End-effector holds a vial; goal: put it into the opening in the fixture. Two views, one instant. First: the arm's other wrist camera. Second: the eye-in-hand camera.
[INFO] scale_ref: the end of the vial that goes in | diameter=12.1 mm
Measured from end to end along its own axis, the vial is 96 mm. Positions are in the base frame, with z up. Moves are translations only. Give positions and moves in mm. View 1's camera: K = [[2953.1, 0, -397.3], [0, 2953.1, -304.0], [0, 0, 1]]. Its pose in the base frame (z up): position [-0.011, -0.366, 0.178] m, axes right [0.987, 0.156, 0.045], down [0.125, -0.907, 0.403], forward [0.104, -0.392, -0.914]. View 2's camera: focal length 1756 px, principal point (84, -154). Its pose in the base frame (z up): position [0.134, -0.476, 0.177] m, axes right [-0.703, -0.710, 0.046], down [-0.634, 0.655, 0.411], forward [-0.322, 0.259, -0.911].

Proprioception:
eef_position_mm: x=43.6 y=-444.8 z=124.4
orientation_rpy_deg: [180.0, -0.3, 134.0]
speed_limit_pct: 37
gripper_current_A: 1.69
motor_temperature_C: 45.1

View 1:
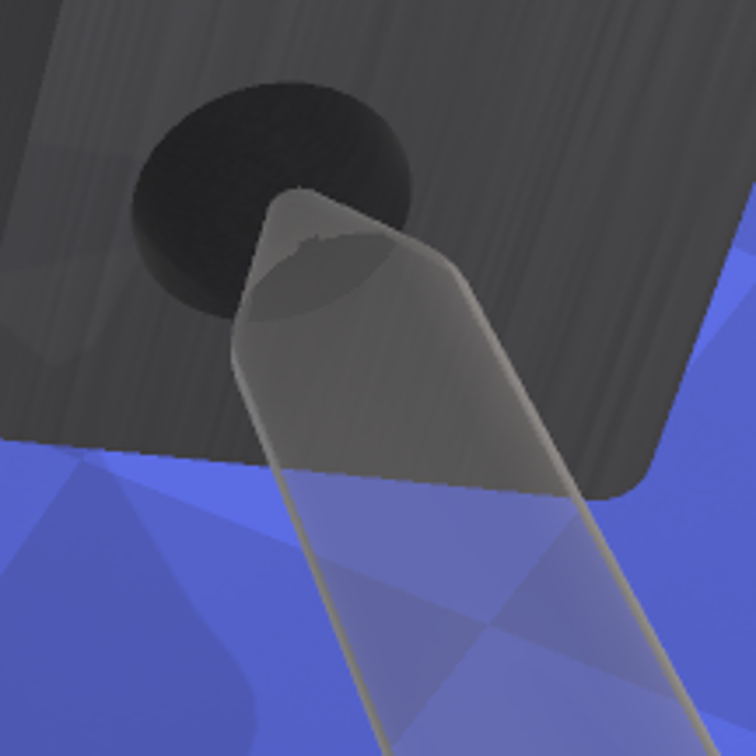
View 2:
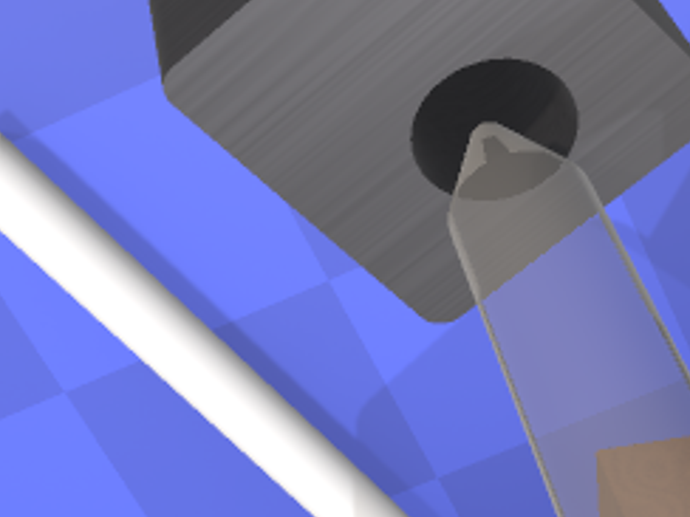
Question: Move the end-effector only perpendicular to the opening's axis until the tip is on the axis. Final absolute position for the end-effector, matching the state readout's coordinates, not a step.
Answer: x=42.7 y=-445.3 z=124.4

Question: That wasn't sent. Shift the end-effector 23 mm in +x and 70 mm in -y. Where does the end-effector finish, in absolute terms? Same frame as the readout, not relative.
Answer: x=66.6 y=-514.8 z=124.4
